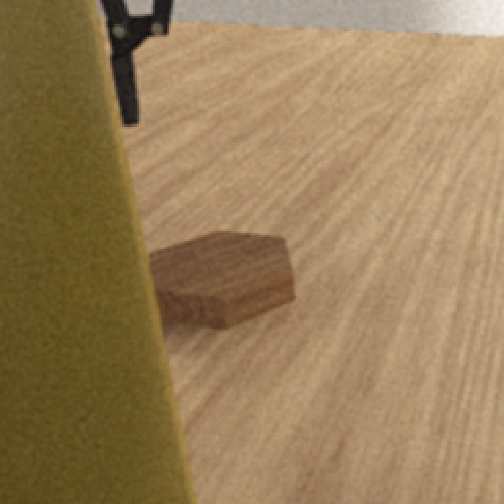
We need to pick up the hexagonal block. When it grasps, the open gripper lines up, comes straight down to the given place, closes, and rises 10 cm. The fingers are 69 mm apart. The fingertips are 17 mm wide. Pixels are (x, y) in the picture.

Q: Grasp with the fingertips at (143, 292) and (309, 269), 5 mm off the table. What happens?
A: It's held firmly, and lifts cleanly.
